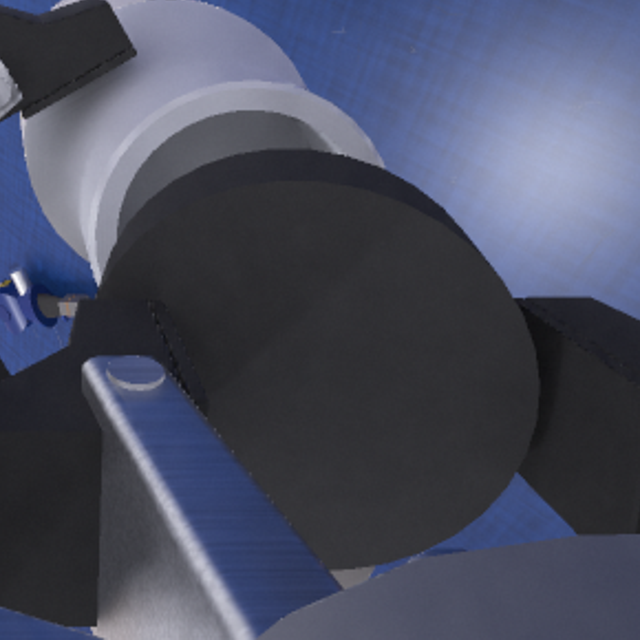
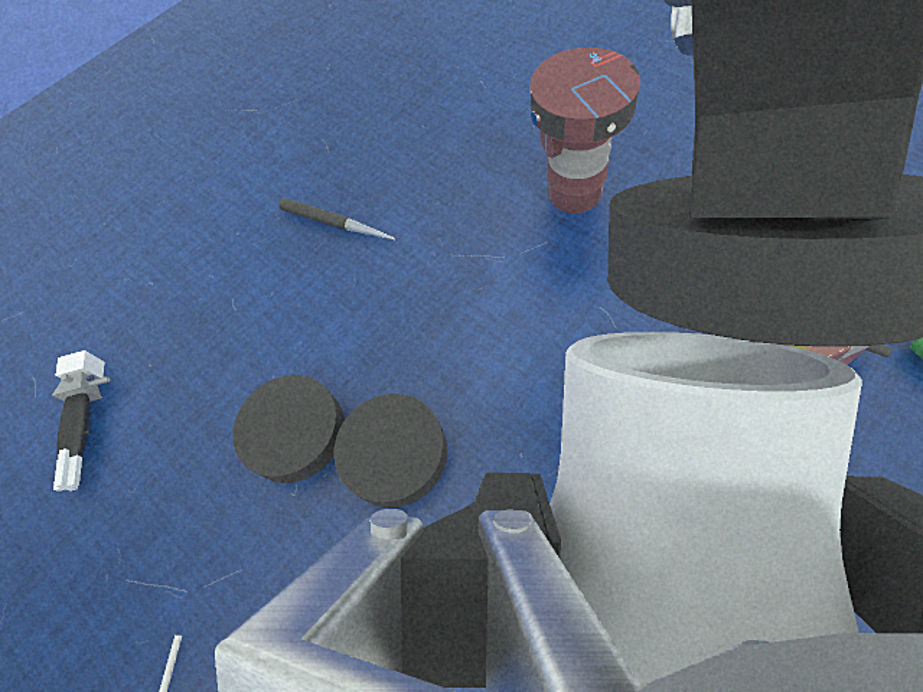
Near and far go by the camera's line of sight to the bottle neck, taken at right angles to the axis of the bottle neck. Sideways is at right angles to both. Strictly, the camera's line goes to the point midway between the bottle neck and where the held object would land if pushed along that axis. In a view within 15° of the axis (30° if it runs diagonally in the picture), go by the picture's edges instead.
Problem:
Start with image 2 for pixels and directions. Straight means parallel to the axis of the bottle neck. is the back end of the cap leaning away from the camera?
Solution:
no
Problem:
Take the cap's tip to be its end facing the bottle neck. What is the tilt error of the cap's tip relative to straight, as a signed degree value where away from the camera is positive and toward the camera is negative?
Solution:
+15°
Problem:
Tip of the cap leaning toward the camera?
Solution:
No
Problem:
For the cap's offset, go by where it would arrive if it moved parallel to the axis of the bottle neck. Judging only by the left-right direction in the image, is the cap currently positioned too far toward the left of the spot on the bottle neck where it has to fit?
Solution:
No
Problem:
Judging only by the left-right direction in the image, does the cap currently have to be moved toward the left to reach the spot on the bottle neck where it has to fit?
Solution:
Yes
